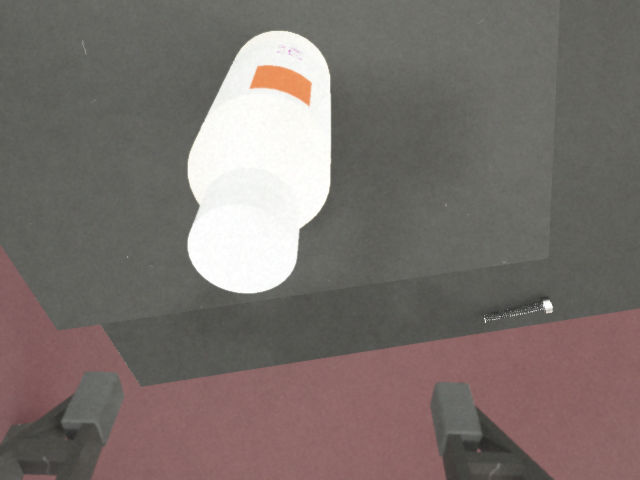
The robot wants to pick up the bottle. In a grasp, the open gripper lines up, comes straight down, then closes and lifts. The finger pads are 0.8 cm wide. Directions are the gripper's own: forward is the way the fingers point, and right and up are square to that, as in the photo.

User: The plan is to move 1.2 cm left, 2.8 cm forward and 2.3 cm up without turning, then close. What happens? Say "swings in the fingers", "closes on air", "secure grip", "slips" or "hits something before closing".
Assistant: slips

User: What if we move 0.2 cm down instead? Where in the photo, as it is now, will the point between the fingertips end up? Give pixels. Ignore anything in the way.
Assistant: [277, 393]

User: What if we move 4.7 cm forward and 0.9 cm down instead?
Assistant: [288, 300]
